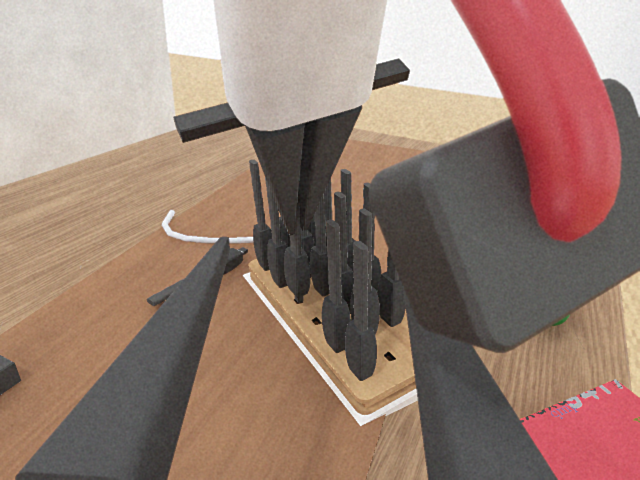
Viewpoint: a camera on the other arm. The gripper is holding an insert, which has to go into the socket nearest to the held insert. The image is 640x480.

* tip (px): (298, 299)
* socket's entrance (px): (298, 300)
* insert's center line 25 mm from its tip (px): (297, 270)
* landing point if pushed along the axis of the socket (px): (298, 301)
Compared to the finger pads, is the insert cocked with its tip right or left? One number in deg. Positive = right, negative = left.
-4
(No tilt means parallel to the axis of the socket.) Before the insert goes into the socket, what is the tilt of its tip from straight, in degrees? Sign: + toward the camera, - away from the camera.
-7°
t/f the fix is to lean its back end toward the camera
false
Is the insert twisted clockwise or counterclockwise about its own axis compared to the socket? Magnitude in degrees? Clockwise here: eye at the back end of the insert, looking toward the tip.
Unclear from this view: somewhere between 18° clockwise and 20° counterclockwise. I'd look again from closer, or from another side.
